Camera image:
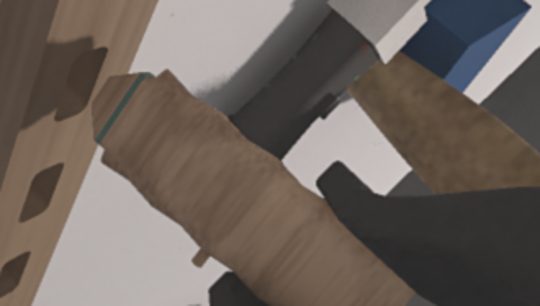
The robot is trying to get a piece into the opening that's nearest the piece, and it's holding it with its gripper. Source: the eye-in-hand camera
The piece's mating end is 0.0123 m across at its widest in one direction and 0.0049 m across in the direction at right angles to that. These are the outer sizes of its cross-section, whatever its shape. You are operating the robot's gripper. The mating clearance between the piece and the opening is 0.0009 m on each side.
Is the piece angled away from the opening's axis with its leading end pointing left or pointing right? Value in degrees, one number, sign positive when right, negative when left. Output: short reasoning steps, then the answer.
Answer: Leading end at [102, 90]
30 mm back along its center line: [261, 224]
If it were straight, that would be at [242, 238]
The difference has a component of 23.7 px right
At about 7.38 px/mm, that's 23.7 / 7.38 = 3.2 mm
Its tail end leans asin(3.2 / 30) = 6° that way, so its leading end points left
Final answer: -6
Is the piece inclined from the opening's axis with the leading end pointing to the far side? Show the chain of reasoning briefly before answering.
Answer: If it were straight, the piece would be seen about 64° from end-on
It's seen about 70° from end-on
Its tail end leans 70 - 64 = 6° to the far side, so its leading end points to the near side
Final answer: no
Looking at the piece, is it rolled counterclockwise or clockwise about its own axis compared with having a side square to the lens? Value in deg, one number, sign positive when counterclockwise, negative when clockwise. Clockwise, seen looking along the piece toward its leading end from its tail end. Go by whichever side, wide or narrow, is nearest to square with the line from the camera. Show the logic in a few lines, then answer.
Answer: Across its leading end, its midline runs from [93, 104] to [112, 76]
Square to the camera, that would run from [91, 103] to [114, 76]
So it's rolled about 19° counterclockwise
Final answer: +19
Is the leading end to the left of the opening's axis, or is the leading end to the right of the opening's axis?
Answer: right
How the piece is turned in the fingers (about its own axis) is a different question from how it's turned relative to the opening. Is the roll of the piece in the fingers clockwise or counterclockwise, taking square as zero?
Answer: counterclockwise
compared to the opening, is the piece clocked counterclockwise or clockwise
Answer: clockwise
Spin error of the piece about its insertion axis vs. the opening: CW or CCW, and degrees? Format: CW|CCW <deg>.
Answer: CW 25
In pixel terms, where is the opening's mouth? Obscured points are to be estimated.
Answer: [80, 85]
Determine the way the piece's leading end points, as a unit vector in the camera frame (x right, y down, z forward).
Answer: [-0.75, -0.63, 0.20]
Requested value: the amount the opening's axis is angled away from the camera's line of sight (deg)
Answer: 63°
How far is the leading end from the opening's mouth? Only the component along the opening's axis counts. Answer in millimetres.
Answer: 2.9 mm
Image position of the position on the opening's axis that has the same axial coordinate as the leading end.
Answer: [92, 98]
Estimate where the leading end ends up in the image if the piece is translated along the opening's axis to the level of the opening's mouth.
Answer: [90, 77]
